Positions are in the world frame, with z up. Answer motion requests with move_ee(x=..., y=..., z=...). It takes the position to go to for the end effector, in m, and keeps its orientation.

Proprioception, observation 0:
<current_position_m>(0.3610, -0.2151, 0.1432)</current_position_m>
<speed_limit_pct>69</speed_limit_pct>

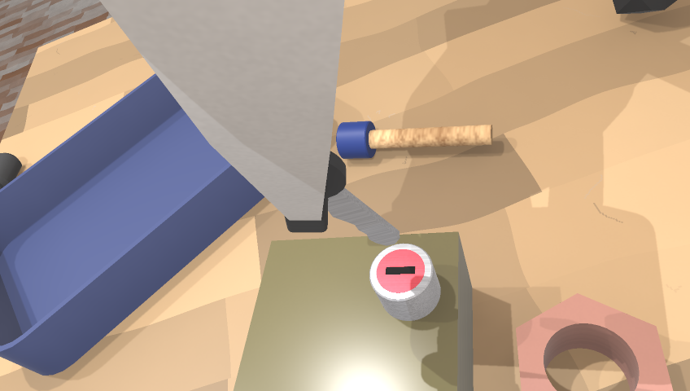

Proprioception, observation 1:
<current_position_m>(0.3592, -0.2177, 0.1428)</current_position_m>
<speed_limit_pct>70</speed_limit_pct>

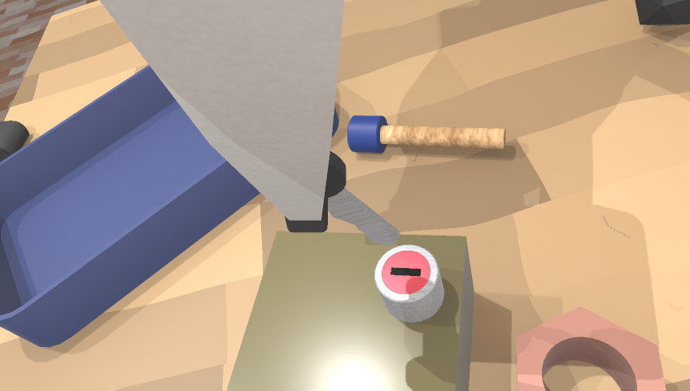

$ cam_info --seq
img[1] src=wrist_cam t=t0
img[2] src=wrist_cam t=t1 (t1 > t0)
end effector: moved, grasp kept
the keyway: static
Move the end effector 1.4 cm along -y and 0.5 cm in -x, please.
move_ee(x=0.3542, y=-0.2317, z=0.1428)
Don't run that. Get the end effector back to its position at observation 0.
move_ee(x=0.3610, y=-0.2151, z=0.1432)
